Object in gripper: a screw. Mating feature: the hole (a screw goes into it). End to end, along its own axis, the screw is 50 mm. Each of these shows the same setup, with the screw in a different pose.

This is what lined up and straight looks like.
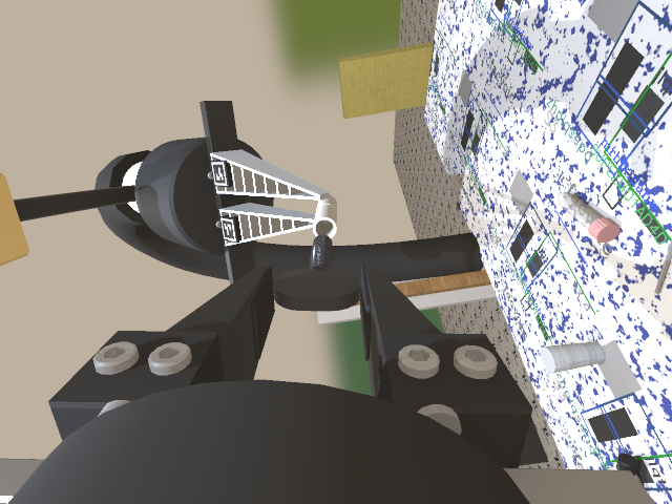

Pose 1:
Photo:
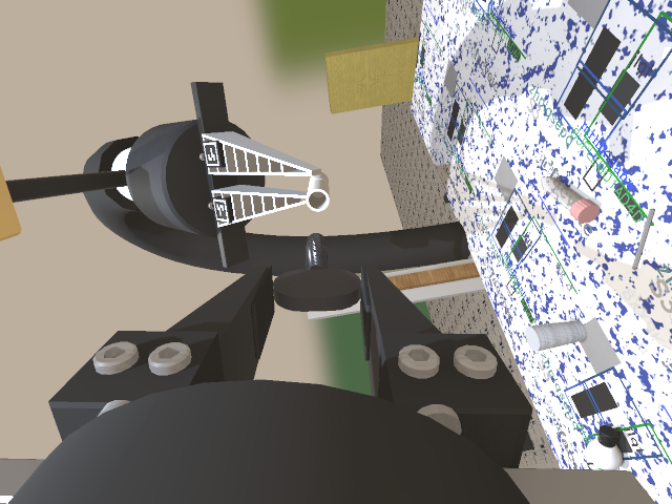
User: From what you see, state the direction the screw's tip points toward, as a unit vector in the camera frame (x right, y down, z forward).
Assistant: [-0.04, -0.38, 0.93]

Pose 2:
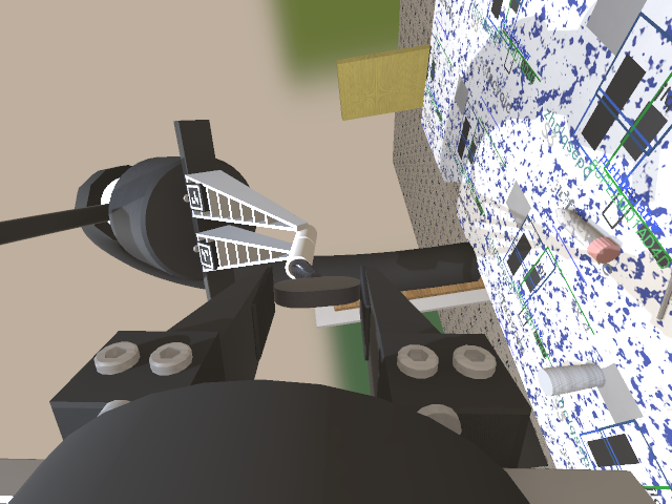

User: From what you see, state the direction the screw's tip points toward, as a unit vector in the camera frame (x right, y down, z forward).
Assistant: [-0.21, -0.12, 0.97]

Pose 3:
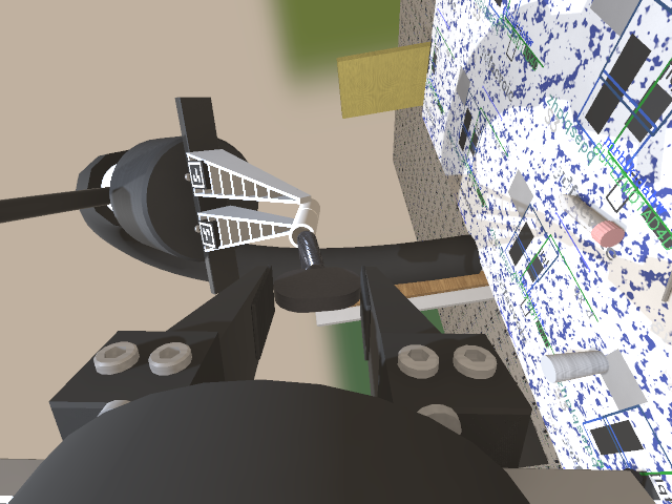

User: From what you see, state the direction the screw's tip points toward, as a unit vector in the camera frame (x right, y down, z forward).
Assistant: [-0.14, -0.40, 0.91]

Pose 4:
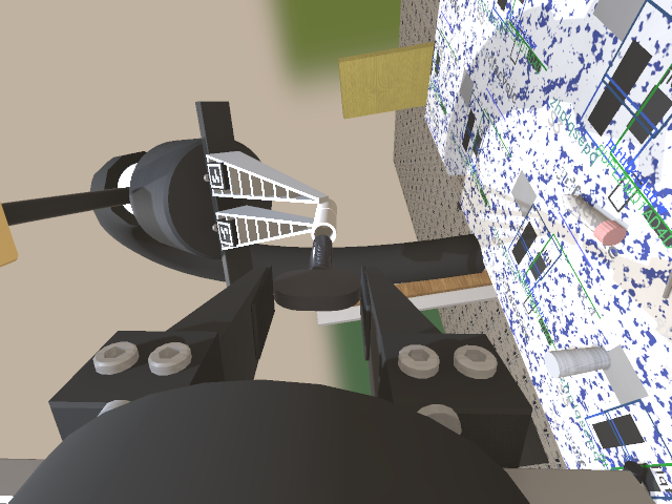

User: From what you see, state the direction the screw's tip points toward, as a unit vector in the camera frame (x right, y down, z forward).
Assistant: [0.03, -0.36, 0.93]

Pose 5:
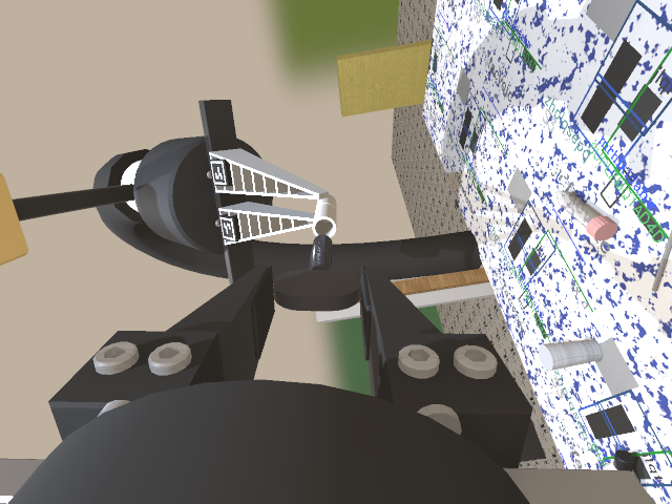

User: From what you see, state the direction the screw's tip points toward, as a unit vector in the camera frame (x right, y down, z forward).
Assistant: [0.03, -0.36, 0.93]

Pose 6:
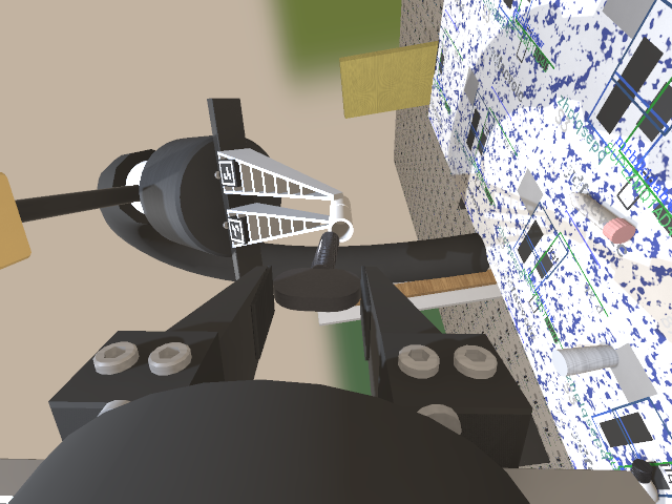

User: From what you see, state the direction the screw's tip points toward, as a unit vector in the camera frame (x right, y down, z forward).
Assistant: [0.10, -0.39, 0.91]

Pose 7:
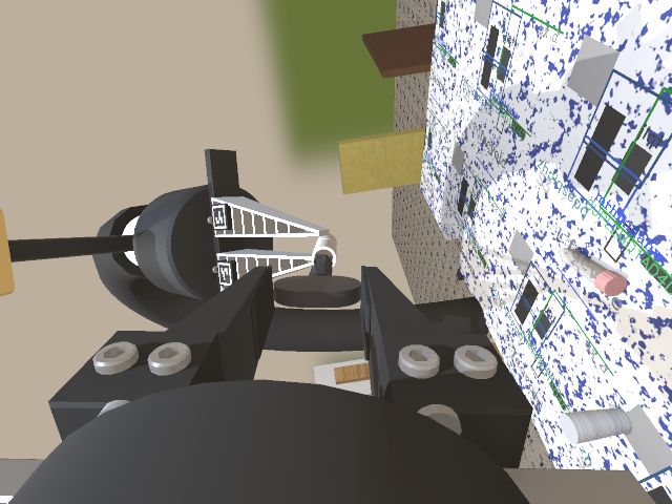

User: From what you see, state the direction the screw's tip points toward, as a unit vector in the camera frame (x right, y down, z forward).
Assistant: [0.03, -0.17, 0.98]
